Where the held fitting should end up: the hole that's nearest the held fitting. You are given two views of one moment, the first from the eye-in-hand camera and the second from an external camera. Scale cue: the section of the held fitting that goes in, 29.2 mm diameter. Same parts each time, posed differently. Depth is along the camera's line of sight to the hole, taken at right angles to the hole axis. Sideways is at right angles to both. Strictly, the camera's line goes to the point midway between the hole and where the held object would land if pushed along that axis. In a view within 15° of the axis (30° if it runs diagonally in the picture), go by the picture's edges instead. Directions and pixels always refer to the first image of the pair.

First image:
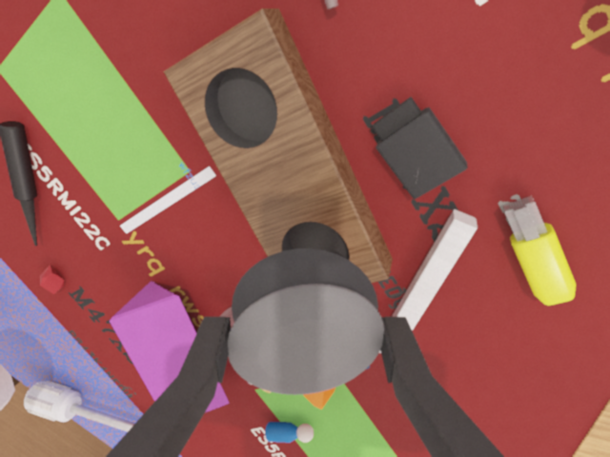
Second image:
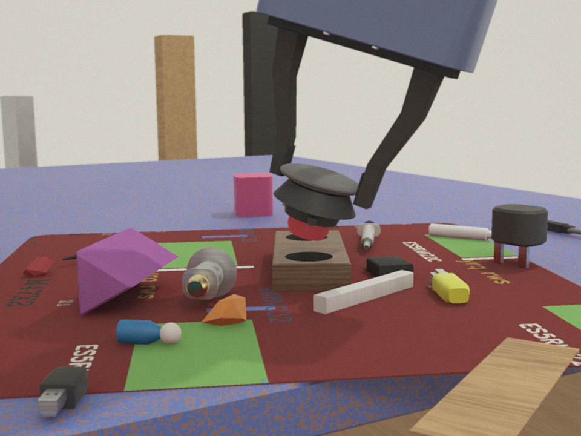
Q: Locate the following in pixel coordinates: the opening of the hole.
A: [314, 253]

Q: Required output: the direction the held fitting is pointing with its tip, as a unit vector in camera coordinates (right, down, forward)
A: [0.00, -0.45, 0.89]

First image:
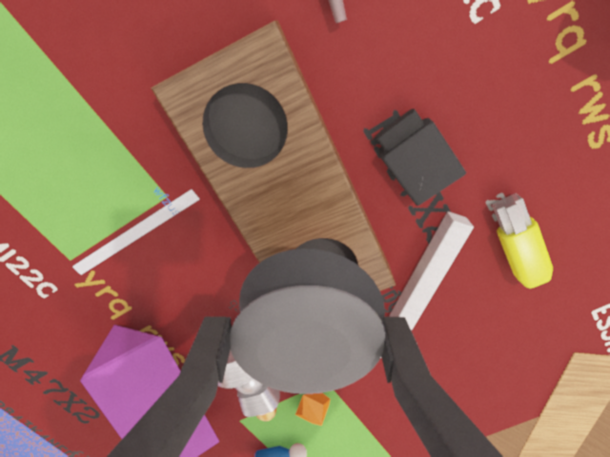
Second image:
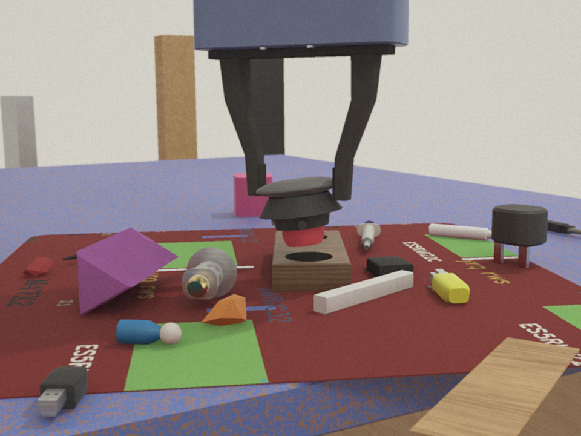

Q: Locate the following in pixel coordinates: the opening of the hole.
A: [322, 269]

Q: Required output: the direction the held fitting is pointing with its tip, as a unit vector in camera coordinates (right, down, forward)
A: [0.12, -0.46, 0.88]

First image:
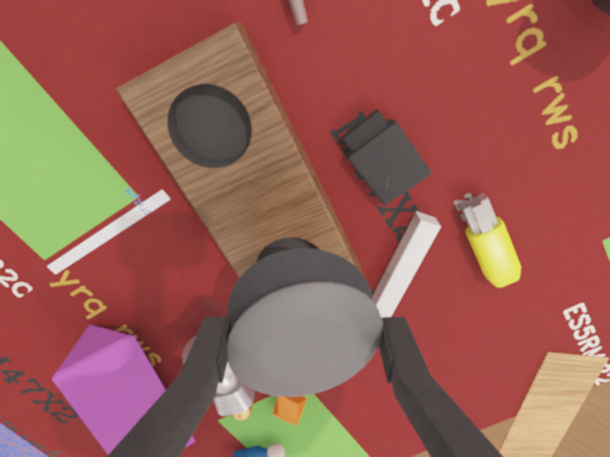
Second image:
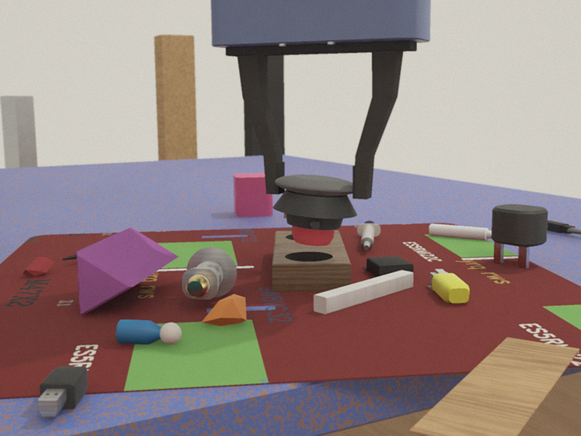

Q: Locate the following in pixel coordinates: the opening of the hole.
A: [291, 268]

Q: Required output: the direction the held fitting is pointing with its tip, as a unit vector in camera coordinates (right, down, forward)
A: [-0.09, -0.42, 0.90]

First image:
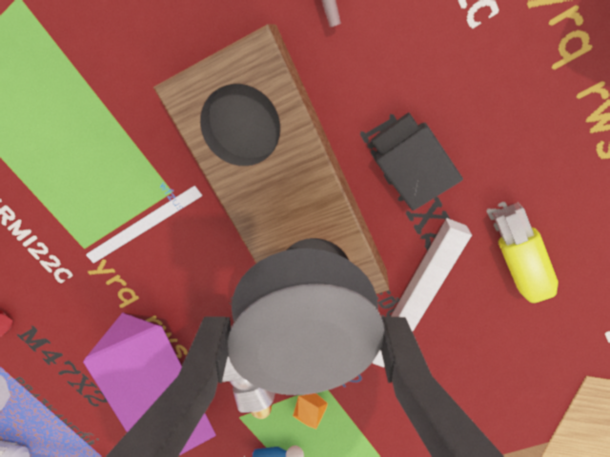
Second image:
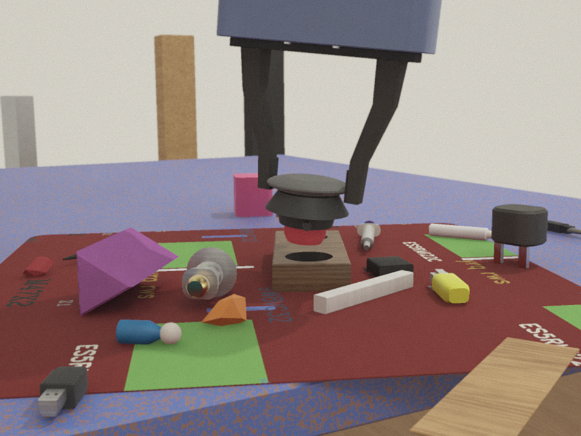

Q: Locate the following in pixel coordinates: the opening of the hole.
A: [315, 269]

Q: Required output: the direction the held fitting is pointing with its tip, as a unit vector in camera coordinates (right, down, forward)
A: [0.00, -0.45, 0.89]

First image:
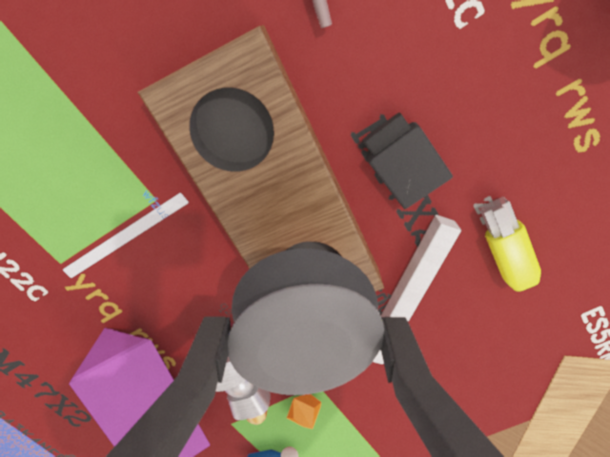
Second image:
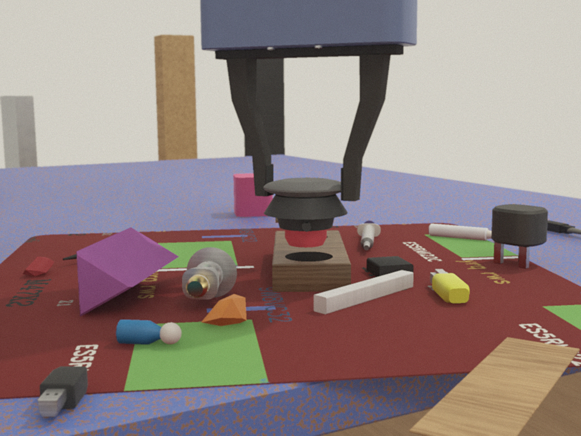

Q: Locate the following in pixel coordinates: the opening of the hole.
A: [310, 272]

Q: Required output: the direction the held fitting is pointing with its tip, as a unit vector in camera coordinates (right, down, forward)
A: [0.00, -0.45, 0.89]
